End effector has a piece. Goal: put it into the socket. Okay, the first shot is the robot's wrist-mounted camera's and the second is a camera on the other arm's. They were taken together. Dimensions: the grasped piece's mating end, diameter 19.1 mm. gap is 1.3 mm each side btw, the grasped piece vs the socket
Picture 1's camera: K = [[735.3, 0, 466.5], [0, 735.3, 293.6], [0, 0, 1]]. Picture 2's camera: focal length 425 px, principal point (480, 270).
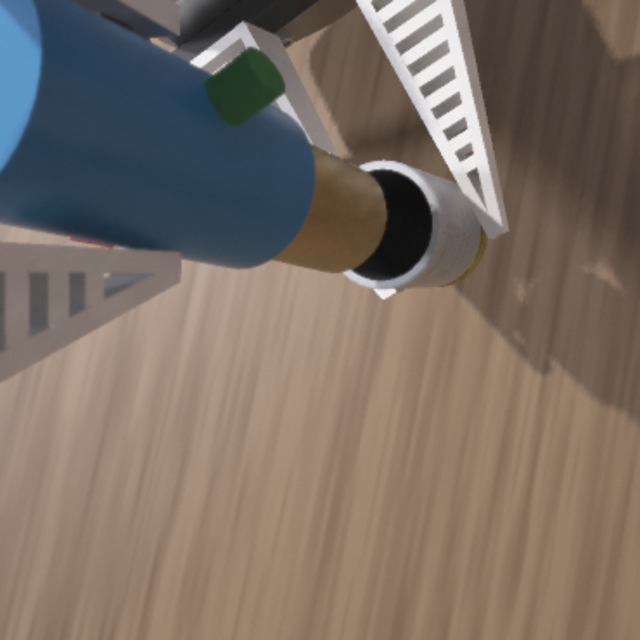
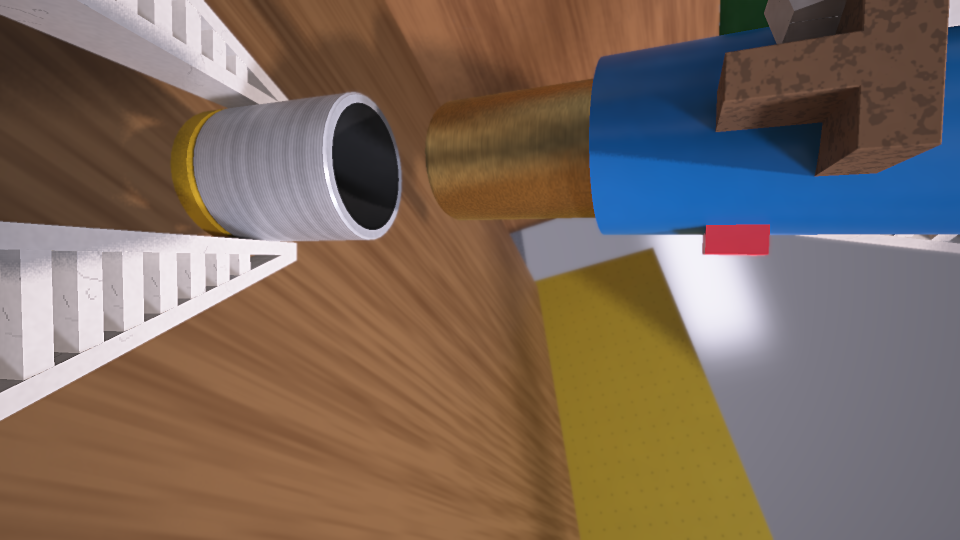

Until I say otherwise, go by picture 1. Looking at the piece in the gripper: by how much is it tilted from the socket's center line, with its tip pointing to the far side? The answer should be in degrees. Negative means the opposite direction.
-7

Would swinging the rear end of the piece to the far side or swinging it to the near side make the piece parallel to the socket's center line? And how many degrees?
near side, 7 deg

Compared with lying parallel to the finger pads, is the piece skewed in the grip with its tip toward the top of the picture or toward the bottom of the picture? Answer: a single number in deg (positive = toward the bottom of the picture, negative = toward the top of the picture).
+7

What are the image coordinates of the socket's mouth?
(380, 225)

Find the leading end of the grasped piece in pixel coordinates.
(341, 219)

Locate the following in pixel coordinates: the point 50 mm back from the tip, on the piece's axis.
(91, 132)

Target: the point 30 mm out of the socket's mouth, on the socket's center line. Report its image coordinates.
(297, 212)

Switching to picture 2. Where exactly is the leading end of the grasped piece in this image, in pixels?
(454, 162)

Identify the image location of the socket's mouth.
(370, 168)

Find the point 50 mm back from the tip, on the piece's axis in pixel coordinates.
(834, 130)

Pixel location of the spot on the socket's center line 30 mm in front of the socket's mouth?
(539, 156)

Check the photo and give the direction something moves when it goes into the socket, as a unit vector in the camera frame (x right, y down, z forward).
[-0.96, 0.00, 0.28]

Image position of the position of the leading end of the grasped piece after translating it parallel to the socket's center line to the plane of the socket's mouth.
(370, 168)

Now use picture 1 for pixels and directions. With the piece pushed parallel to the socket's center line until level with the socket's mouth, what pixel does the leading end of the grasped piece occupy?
(380, 225)

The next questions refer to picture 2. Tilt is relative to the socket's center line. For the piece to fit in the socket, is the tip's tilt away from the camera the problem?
Yes

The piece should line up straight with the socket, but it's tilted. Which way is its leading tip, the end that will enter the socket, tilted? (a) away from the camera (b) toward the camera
a
